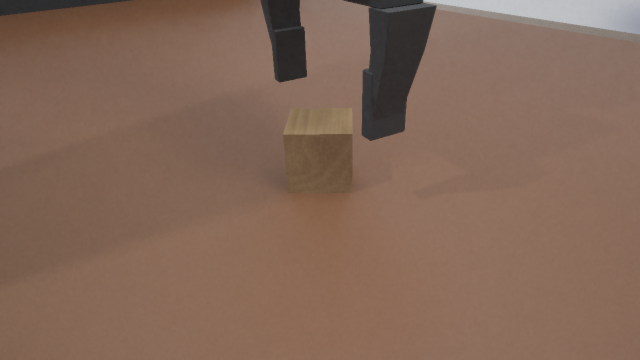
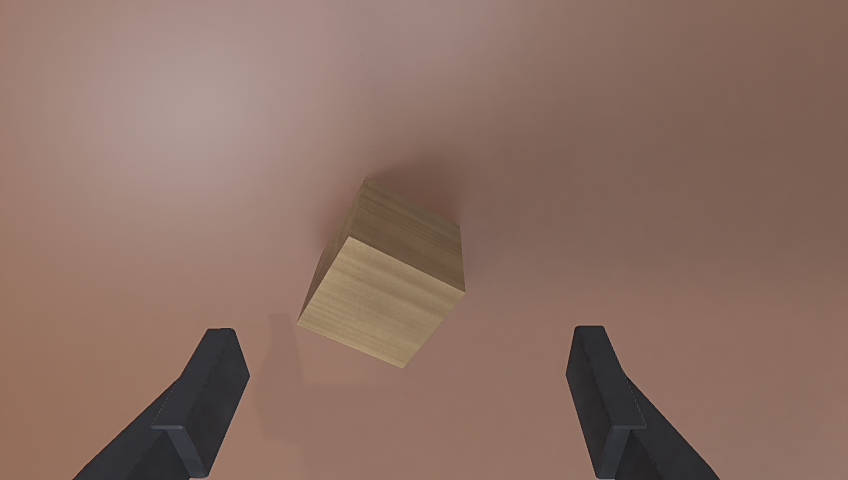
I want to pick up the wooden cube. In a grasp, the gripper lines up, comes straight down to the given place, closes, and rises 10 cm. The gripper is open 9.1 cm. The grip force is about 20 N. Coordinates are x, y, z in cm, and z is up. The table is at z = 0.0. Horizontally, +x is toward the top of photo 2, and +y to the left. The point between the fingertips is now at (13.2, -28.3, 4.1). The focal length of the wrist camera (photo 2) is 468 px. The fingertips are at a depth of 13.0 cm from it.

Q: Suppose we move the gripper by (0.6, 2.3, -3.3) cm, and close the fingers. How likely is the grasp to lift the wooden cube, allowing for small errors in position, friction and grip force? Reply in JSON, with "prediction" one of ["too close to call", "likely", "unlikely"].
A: {"prediction": "likely"}

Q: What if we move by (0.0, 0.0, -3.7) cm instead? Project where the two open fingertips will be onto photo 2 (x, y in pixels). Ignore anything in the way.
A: (279, 274) and (543, 271)

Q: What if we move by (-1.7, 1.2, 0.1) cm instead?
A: (215, 395) and (520, 395)
